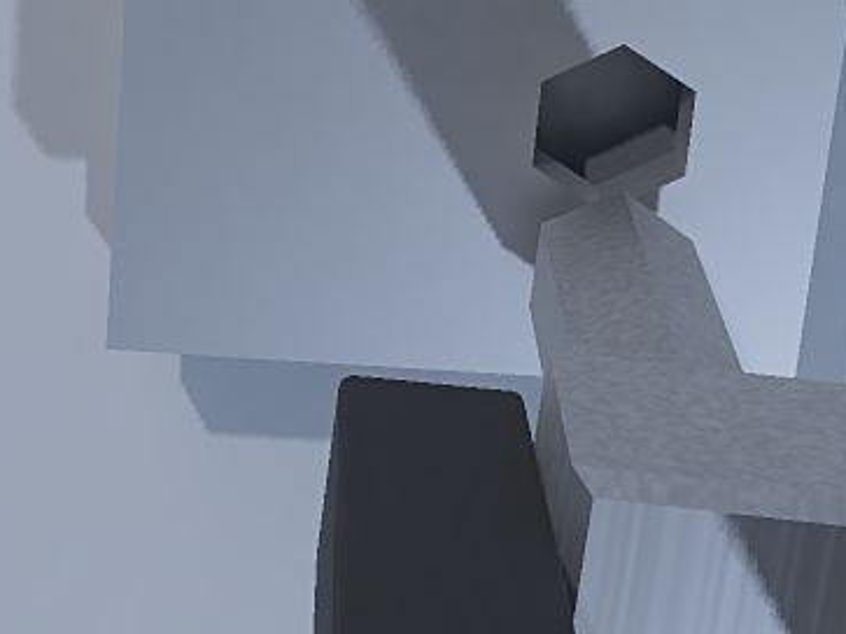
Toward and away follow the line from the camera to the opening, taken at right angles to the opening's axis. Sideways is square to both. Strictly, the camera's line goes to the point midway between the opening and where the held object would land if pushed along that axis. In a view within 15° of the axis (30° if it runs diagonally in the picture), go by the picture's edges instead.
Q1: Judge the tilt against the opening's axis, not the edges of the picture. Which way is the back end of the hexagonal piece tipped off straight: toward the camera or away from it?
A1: The back end is tipped toward the camera.
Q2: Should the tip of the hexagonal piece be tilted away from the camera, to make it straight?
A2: No
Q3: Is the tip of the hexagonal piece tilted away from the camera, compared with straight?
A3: Yes
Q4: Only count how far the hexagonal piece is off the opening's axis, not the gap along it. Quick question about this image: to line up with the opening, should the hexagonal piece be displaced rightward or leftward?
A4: It should be displaced rightward.
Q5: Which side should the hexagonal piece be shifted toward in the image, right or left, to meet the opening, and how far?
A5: Right, 3 mm
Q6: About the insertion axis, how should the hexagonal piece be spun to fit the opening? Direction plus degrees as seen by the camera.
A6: CCW 2°
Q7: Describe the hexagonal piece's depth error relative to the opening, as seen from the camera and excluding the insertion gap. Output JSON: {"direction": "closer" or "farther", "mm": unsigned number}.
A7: {"direction": "farther", "mm": 7}
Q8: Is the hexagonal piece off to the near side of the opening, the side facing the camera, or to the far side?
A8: far
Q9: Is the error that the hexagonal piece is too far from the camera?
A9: Yes
